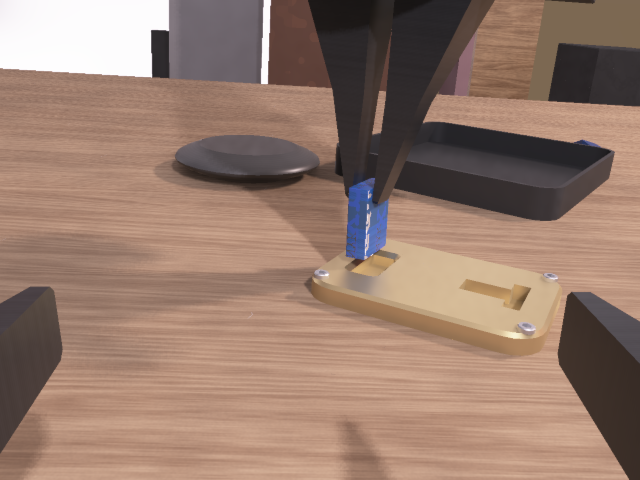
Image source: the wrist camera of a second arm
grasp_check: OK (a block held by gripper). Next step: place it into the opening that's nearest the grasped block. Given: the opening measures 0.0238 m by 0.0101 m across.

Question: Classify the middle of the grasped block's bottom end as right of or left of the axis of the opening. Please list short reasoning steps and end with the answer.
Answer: Bottom at (366, 250), opening at (373, 261)
Gap along the axis ≈ 2.7 mm
Pushed straight in, it lands at (365, 257)
Its miss has a component of 8.2 px left
Scale that way ≈ 2.61 px/mm
Offset = 8.2 / 2.61 = 3.1 mm
So: left
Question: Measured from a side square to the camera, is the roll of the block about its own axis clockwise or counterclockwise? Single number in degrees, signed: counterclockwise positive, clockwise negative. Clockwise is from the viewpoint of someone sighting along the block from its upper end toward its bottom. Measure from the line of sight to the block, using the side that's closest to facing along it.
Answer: -22
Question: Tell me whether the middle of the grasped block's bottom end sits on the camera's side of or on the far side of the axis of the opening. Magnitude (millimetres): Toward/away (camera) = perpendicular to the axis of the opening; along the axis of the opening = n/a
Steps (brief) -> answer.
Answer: Bottom at (366, 250), opening at (373, 261)
Gap along the axis ≈ 2.7 mm
Pushed straight in, it lands at (365, 257)
Its miss has a component of 3.7 px away from the camera
Scale that way ≈ 0.94 px/mm
Offset = 3.7 / 0.94 = 3.9 mm
So: far side, 3.9 mm
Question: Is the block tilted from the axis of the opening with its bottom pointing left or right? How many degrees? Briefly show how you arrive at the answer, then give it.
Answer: Bottom at (366, 250)
20 mm back along its center line: (369, 200)
If it were straight, that would be at (370, 201)
The difference has a component of 1.9 px left
At about 2.66 px/mm, that's 1.9 / 2.66 = 0.7 mm
Its upper end leans asin(0.7 / 20) = 2° that way, so its bottom points right
So: right, 2 degrees
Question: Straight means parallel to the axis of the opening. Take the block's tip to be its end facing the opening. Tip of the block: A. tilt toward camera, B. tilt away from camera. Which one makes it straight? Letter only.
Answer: B
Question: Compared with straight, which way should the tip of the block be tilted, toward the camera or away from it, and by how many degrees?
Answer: Away from the camera, 2°
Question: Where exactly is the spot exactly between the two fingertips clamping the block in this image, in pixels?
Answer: (366, 199)
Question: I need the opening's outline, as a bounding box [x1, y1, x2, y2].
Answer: [348, 250, 396, 274]
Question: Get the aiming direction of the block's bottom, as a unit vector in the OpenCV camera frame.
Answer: [-0.03, 0.95, 0.30]
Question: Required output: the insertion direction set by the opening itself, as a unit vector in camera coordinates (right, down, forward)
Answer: [-0.06, 0.94, 0.34]
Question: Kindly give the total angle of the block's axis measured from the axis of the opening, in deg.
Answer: 3 degrees
